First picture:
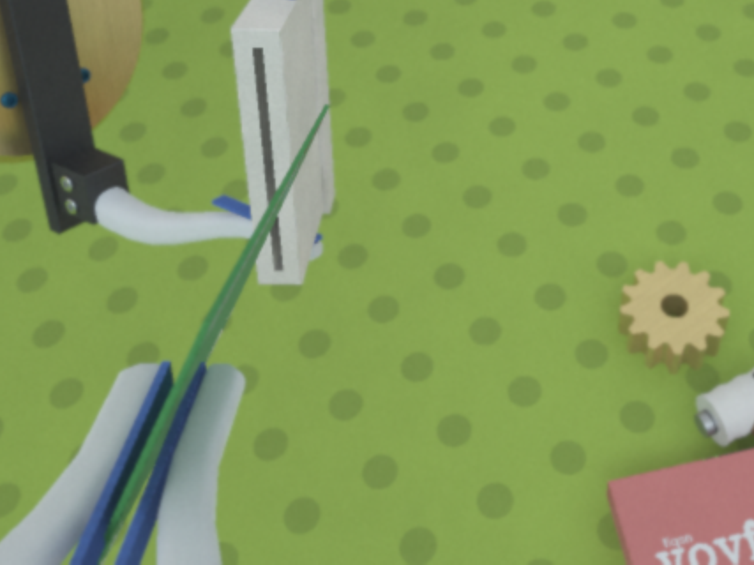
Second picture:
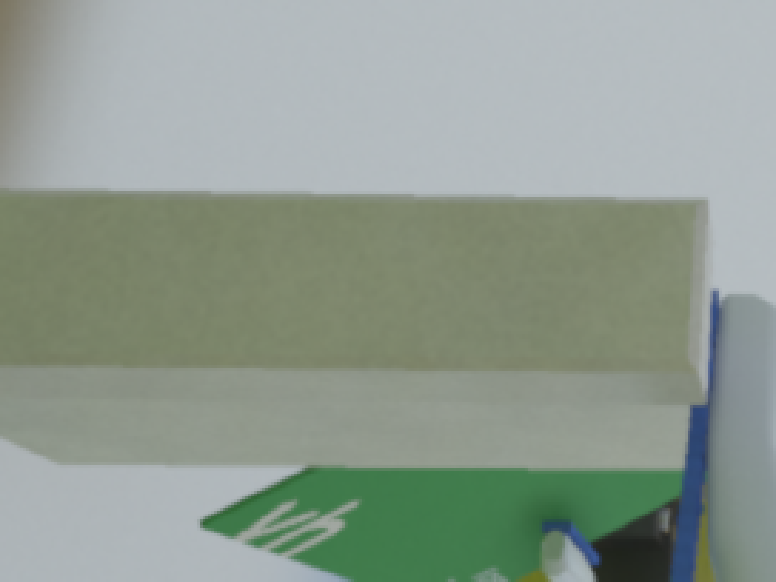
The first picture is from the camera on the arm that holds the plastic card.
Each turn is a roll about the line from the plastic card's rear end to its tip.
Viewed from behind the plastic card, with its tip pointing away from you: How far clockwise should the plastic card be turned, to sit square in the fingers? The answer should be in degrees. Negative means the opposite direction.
-26

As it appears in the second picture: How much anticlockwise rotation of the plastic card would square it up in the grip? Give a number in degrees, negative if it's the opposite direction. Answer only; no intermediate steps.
-26

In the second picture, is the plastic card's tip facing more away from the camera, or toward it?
Toward

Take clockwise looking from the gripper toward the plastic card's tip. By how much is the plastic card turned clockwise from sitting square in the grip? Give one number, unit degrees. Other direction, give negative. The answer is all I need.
+26

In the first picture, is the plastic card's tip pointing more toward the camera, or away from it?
Away
